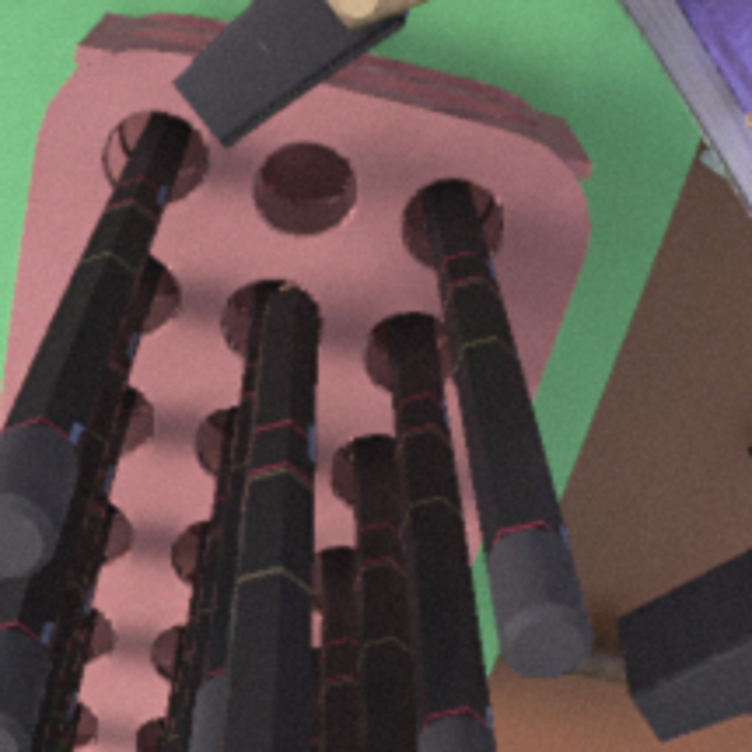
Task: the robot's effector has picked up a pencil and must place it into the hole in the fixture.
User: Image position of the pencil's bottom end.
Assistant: [292, 282]

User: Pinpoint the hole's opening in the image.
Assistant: [306, 191]

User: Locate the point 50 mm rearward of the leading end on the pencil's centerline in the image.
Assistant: [282, 432]

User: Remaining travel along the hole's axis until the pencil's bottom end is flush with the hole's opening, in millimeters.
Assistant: 13 mm

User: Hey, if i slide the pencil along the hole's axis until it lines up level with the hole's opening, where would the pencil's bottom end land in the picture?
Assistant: [295, 254]

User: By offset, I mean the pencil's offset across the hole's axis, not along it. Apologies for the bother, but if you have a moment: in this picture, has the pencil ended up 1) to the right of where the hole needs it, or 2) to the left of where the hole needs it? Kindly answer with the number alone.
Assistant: 2

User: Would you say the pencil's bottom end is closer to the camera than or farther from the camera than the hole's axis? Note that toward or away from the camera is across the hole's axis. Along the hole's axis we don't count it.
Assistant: Farther

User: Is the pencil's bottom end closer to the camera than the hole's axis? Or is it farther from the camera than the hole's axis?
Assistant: Farther
